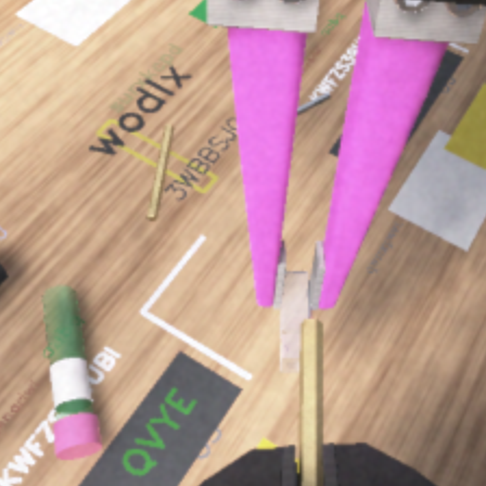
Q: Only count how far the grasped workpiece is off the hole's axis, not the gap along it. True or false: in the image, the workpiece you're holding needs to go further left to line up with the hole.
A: True
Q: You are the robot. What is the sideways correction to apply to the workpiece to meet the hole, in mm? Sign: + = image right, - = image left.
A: -3.3 mm
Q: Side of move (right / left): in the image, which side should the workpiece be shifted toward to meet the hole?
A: Left
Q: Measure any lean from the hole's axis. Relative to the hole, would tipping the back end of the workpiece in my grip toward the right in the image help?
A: Yes
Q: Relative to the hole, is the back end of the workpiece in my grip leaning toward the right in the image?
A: No
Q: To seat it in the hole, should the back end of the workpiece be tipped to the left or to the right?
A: right
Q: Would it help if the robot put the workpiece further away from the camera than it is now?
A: Yes
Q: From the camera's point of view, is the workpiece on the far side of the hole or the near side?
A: The near side
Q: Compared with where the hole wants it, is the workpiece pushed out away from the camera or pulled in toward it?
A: Pulled in
